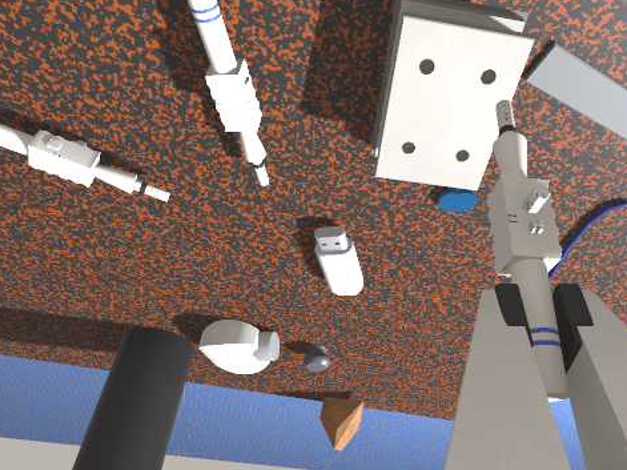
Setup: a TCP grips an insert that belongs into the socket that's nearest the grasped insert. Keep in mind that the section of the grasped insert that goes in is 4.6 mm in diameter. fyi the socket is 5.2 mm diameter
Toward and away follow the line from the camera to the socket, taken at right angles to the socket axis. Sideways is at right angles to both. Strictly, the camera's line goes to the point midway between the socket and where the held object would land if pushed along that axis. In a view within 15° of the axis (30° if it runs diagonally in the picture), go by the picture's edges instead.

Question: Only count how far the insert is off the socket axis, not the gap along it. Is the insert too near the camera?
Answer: Yes

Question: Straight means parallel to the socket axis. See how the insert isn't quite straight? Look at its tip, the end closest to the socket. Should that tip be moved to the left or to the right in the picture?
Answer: Left

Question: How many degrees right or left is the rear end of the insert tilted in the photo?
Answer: 7° left.

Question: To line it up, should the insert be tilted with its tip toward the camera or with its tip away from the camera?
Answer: Tilt it 14° with its tip away from the camera.

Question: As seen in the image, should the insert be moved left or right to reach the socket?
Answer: Left

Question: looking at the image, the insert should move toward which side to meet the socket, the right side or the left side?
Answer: the left side

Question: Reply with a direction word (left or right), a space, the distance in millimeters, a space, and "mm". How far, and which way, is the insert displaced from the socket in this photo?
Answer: right 1 mm
